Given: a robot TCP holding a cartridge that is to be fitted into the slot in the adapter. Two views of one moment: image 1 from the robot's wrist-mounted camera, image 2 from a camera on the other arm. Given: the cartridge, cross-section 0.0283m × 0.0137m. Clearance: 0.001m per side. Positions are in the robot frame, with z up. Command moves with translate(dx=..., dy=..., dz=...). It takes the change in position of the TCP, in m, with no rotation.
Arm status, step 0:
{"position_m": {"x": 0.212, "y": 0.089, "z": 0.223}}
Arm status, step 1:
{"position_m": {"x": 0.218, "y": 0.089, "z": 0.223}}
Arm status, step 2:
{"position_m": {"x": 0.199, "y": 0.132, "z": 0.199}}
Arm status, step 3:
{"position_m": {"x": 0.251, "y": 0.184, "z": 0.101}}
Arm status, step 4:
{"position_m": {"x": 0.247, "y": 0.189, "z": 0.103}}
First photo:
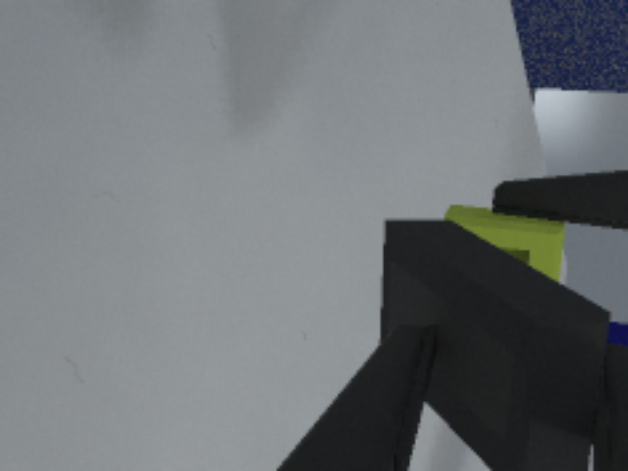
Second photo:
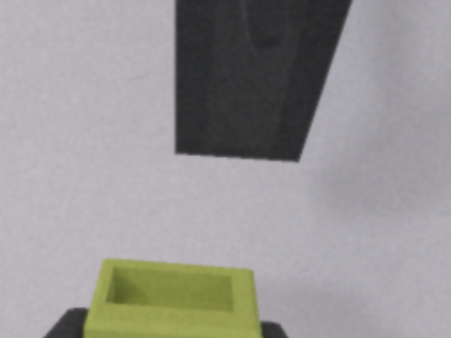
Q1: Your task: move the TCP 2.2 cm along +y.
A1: translate(dx=0.000, dy=0.022, dz=0.000)
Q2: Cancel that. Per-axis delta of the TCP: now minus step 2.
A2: {"x": 0.048, "y": 0.057, "z": -0.096}
